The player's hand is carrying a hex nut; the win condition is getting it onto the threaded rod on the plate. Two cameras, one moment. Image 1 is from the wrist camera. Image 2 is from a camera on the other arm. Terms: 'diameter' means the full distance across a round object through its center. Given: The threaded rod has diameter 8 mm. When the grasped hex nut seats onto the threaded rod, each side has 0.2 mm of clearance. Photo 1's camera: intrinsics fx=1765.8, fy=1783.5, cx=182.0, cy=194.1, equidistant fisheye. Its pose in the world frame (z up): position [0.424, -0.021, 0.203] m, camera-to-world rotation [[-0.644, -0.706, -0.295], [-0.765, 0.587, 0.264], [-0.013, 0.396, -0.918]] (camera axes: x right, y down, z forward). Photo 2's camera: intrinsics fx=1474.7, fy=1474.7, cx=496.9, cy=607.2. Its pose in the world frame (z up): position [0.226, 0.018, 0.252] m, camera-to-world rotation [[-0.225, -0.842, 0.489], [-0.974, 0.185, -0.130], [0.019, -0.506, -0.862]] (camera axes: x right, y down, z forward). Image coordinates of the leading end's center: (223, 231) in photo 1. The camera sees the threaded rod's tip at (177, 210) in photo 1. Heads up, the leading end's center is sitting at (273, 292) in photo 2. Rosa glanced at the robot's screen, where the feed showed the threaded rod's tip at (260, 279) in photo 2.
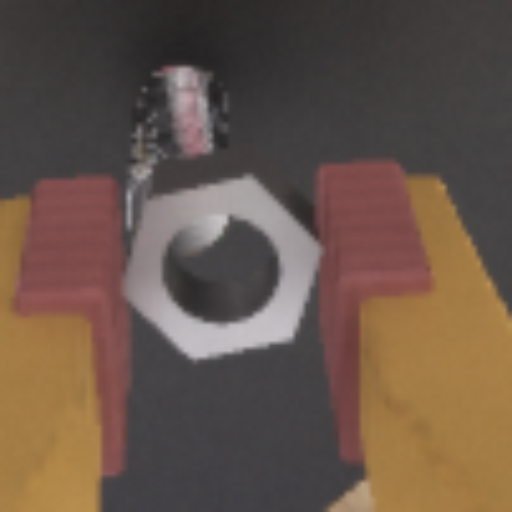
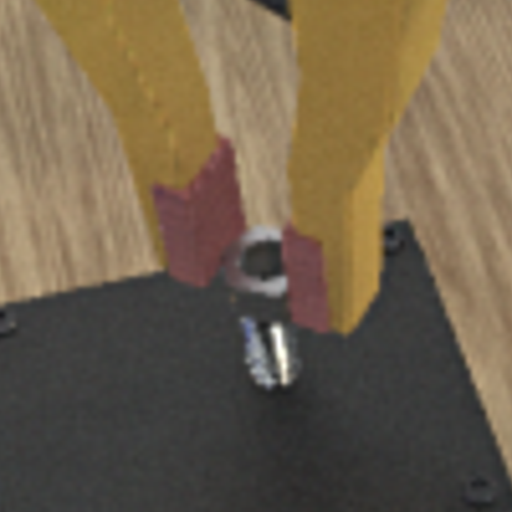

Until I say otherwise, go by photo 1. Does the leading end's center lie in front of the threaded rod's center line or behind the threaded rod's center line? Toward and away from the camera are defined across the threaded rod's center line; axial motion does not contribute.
Behind

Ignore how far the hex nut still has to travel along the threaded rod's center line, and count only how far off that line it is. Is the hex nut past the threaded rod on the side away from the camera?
Yes

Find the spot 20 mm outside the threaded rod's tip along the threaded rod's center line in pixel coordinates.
(173, 338)

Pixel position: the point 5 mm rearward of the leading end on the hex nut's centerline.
(221, 259)

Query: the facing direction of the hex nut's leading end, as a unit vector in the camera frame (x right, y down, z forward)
[0.04, -0.38, 0.92]

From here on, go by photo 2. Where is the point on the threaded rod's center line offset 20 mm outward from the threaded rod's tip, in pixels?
(243, 180)

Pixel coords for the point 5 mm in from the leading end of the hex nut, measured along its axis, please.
(269, 268)

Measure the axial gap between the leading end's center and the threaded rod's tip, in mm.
0

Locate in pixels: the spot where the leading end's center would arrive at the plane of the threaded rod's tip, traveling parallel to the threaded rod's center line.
(273, 294)

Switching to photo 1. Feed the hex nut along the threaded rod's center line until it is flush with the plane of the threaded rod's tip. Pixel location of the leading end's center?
(222, 229)

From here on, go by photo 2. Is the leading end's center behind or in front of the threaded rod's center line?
In front

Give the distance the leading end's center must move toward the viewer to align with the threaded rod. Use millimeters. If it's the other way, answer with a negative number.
-3
